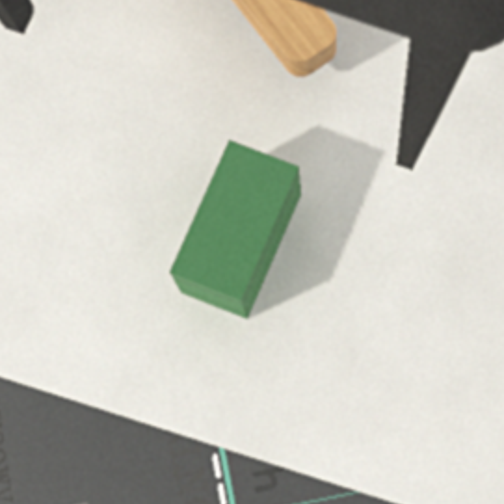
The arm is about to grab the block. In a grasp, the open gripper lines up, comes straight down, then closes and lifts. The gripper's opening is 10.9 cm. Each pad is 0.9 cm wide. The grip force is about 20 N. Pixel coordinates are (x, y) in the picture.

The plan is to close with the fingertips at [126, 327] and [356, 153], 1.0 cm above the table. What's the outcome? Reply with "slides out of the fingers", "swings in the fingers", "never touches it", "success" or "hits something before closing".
success
